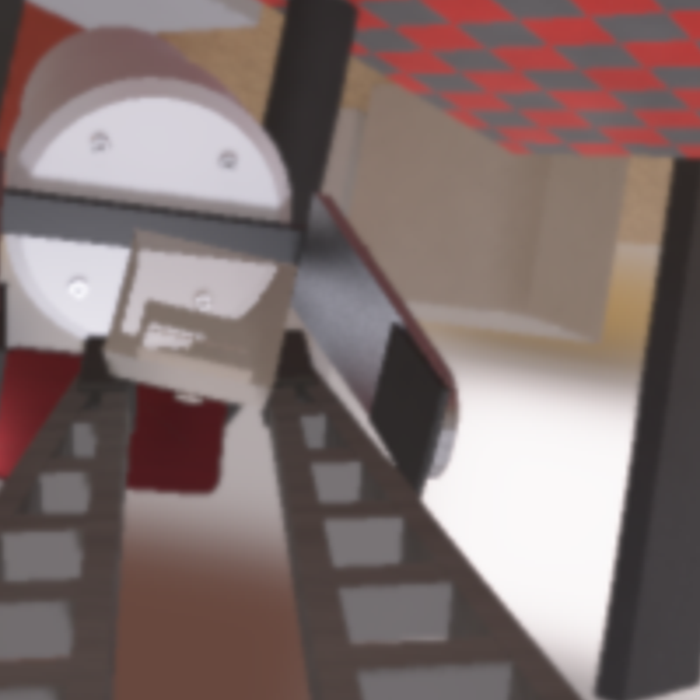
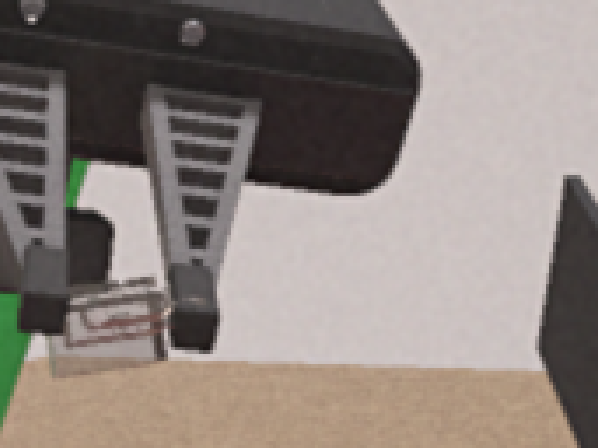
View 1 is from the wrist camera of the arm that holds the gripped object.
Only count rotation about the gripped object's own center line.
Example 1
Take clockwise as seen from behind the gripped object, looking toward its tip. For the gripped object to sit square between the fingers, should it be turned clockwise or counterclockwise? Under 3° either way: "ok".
Counterclockwise
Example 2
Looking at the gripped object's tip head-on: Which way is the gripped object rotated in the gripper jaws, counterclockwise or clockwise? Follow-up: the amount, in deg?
Counterclockwise, 14°
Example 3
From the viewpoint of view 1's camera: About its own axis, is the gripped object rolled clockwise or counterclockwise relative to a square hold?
Clockwise
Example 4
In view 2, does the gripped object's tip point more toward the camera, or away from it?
Toward
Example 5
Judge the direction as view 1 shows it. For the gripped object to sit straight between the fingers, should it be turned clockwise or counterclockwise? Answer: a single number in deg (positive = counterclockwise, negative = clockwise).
14
